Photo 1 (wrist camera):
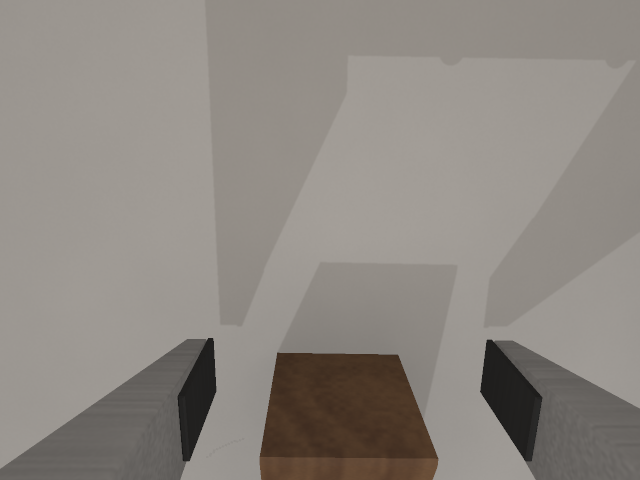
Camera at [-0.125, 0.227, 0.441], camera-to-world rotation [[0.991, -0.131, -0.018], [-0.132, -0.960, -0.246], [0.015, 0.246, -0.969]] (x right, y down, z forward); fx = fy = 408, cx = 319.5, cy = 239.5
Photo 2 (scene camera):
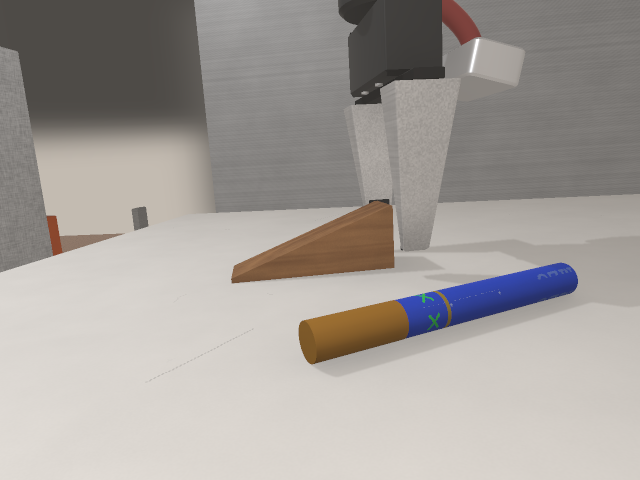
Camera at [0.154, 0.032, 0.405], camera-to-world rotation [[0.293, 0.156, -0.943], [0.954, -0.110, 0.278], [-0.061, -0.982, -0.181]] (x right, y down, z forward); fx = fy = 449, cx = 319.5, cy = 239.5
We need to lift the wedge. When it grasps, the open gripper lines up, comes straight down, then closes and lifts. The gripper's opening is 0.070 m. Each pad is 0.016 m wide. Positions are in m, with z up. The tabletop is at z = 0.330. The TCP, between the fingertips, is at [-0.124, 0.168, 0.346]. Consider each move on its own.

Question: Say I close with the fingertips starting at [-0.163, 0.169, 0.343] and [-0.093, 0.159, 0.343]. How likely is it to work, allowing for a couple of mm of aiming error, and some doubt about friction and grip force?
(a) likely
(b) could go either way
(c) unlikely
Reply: a

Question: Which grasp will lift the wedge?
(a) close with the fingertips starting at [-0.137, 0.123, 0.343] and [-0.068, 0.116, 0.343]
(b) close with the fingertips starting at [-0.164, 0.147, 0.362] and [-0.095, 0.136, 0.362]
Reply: (b)

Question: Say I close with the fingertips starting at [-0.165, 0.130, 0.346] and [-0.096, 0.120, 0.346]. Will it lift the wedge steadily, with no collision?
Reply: Yes

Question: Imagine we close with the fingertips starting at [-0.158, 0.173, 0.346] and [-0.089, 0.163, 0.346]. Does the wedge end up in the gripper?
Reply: Yes

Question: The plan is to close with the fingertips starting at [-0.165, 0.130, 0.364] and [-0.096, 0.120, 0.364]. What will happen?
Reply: The fingers miss it, and close on air.

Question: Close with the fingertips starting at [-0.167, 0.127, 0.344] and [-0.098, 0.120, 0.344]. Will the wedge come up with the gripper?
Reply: Yes

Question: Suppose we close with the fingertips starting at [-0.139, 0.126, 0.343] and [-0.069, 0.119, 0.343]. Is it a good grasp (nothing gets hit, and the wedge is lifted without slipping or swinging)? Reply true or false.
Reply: false

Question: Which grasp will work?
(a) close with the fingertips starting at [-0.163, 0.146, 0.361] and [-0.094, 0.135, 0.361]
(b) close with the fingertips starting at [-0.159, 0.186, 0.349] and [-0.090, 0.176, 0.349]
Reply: (a)
